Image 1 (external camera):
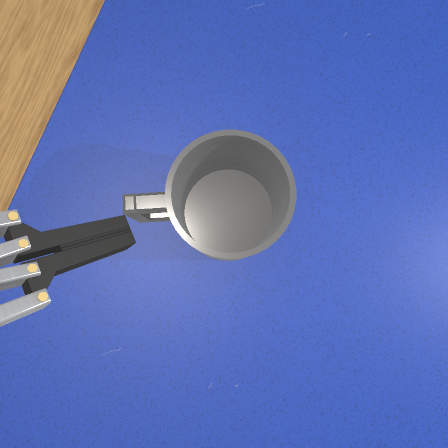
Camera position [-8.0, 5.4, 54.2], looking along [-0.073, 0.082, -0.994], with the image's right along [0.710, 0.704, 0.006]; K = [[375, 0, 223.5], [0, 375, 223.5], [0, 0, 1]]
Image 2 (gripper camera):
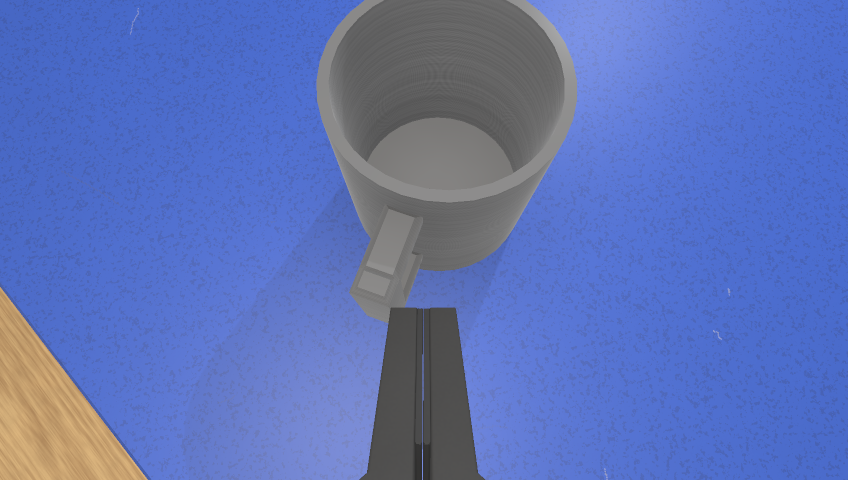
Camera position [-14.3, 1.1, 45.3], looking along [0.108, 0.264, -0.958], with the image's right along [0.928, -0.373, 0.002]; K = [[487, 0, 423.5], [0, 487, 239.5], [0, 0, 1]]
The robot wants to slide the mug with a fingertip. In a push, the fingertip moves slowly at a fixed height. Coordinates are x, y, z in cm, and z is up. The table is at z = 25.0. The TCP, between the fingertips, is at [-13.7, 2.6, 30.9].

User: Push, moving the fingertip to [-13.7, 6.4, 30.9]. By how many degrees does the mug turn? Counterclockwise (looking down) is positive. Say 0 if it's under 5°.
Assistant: -28
